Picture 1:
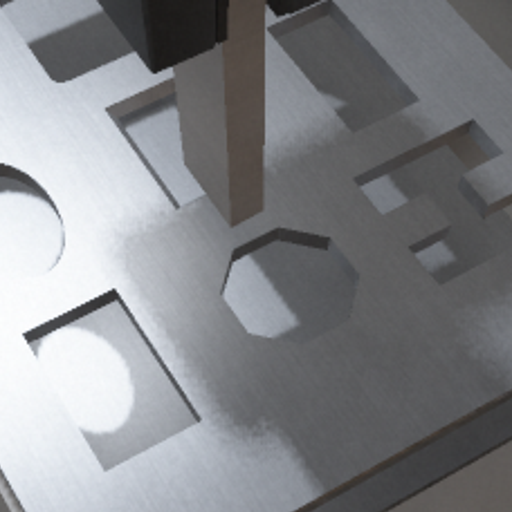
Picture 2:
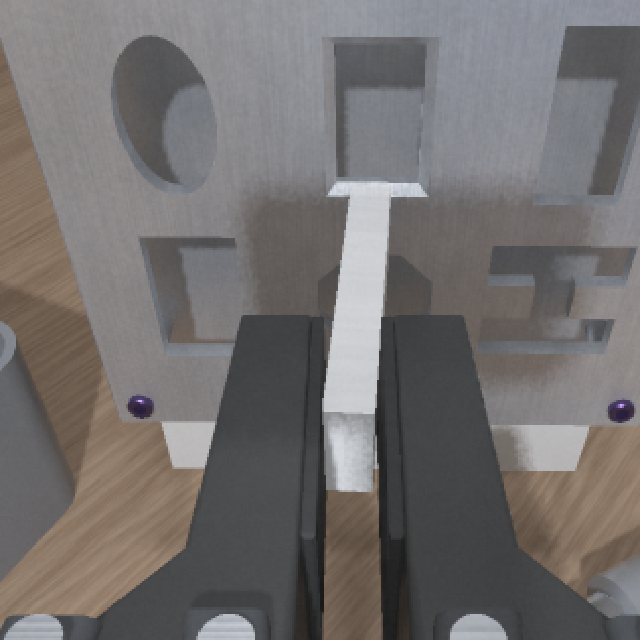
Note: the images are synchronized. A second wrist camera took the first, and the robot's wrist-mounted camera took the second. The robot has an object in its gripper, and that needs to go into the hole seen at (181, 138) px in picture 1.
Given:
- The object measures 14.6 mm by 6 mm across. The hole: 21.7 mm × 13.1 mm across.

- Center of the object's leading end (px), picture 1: [223, 187]
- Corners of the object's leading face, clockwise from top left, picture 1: [184, 164], [216, 147], [263, 211], [230, 228]
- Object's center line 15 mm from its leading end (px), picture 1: [219, 115]
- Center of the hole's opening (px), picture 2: [379, 122]
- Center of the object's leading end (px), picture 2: [370, 224]
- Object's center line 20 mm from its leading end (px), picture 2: [362, 305]
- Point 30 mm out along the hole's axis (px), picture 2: [381, 240]
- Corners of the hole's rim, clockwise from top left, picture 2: [334, 48], [428, 48], [418, 187], [336, 187]
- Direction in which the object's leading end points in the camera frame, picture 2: [0.07, -0.74, 0.67]
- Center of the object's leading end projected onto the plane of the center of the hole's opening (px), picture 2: [370, 211]
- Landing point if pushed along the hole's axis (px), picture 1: [223, 204]
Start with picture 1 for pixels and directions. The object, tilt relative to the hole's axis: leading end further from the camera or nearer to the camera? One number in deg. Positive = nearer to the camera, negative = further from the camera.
-2
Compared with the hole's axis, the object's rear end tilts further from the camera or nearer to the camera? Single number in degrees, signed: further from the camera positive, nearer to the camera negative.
-2
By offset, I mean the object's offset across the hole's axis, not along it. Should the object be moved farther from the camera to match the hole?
Yes
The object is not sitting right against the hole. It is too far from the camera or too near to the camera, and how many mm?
Too near to the camera, by 13.7 mm.
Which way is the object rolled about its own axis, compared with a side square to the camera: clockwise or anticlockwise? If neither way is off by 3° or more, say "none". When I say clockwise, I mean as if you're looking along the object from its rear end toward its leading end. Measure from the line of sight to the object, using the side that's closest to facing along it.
Anticlockwise
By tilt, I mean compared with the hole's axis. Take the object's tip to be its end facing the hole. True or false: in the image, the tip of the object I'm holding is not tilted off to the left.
True
